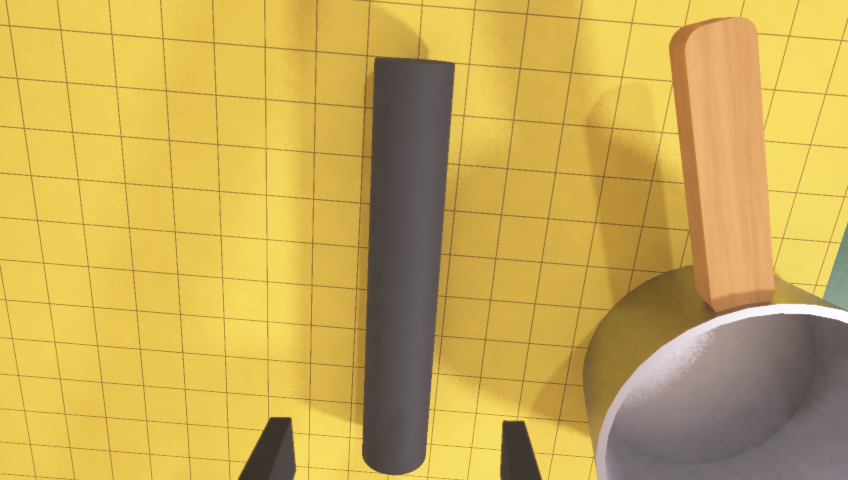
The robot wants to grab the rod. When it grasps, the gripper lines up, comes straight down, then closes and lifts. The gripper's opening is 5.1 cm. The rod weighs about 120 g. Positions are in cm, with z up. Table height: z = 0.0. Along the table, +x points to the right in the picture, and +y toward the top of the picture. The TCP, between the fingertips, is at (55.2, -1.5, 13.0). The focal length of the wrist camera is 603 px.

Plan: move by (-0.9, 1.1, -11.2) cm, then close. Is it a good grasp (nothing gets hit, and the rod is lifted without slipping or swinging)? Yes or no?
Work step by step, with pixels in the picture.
Open fingertips: (331, 246) and (454, 247)
Their height above the table: 1.7 cm
Way in: clear.
The fingers overlap it by 1.3 cm from their tips.
Width at the pads: 3.0 cm
Once gripped, the pads press on it about 10° from head-on.
Weight: about 120 g
Center of mass: (403, 279), 1.6 cm horizontally from the middle of where it's gripped
The pads can hold that.
Answer: Yes

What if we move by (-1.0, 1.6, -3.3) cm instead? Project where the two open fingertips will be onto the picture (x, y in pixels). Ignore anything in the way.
(281, 323) and (457, 324)

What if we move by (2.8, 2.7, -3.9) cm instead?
(413, 281) and (588, 282)

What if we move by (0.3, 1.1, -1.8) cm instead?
(318, 367) and (507, 370)

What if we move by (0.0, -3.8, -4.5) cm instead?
(332, 453) and (483, 455)

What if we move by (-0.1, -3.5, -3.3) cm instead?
(321, 469) and (481, 471)

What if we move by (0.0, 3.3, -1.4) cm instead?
(297, 297) and (501, 299)
